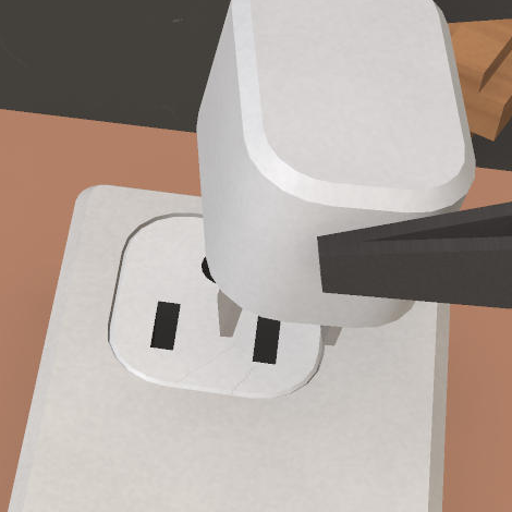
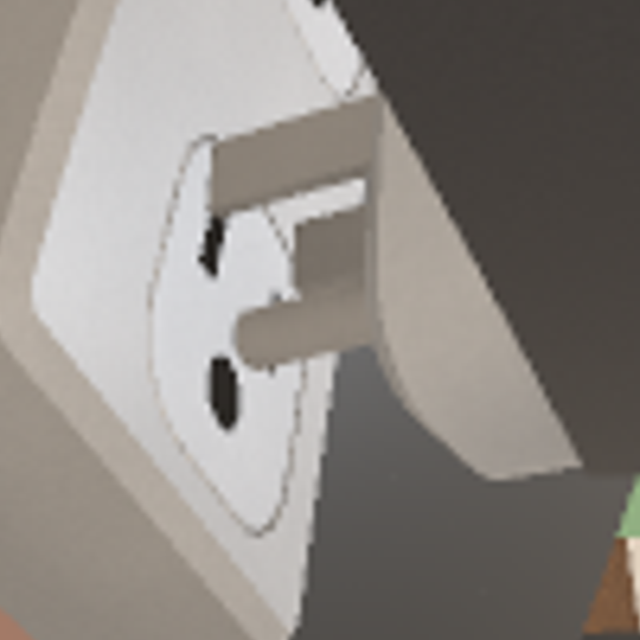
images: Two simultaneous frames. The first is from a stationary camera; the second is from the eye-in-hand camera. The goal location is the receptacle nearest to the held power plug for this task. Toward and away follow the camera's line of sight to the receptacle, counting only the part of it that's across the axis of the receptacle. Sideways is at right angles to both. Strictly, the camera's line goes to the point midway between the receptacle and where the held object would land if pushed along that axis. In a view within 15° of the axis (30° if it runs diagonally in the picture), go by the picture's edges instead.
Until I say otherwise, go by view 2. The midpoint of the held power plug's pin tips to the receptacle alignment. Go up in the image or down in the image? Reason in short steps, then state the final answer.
Leading end at (250, 277), receptacle at (235, 334)
Gap along the axis ≈ 3.7 mm
Pushed straight in, it lands at (205, 285)
Its miss has a component of 53.7 px up in the image
Scale that way ≈ 12.48 px/mm
Offset = 53.7 / 12.48 = 4.3 mm
Answer: down

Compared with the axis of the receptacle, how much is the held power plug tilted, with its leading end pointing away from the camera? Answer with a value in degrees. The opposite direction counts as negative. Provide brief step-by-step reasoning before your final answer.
Leading end at (250, 277)
10 mm back along its center line: (371, 244)
If it were straight, that would be at (377, 255)
The difference has a component of 3.8 px closer to the camera
At about 4.26 px/mm, that's 3.8 / 4.26 = 0.9 mm
Its back end leans asin(0.9 / 10) = 5° that way, so its leading end points farther from the camera
Answer: 5

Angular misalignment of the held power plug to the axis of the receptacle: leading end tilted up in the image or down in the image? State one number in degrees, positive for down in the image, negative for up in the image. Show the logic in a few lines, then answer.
Leading end at (250, 277)
10 mm back along its center line: (371, 244)
If it were straight, that would be at (377, 255)
The difference has a component of 11.4 px up in the image
At about 13.13 px/mm, that's 11.4 / 13.13 = 0.9 mm
Its back end leans asin(0.9 / 10) = 5° that way, so its leading end points down in the image
Answer: 5

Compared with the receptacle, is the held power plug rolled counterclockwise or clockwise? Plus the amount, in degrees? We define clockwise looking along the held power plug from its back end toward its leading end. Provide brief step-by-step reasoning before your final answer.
Across its leading end, its midline runs from (244, 369) to (257, 190)
Matched to the receptacle, that would run from (234, 360) to (266, 200)
So it's rolled about 10° counterclockwise
Answer: counterclockwise, 10 degrees

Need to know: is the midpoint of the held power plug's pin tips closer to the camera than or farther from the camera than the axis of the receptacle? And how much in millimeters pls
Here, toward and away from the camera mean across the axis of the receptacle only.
closer, 4.3 mm

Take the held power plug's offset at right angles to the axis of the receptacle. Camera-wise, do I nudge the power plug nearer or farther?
farther
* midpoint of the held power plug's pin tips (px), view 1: (271, 290)
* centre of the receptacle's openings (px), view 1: (220, 301)
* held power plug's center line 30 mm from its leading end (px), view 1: (335, 120)
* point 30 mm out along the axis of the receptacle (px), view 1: (244, 130)
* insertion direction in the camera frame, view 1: [0.02, 0.62, 0.78]
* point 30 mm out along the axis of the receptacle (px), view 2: (615, 281)
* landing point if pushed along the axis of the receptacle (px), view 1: (268, 309)

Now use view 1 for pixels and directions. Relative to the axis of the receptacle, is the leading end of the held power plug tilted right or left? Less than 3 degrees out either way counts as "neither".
left

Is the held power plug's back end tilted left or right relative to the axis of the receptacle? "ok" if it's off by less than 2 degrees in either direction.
right
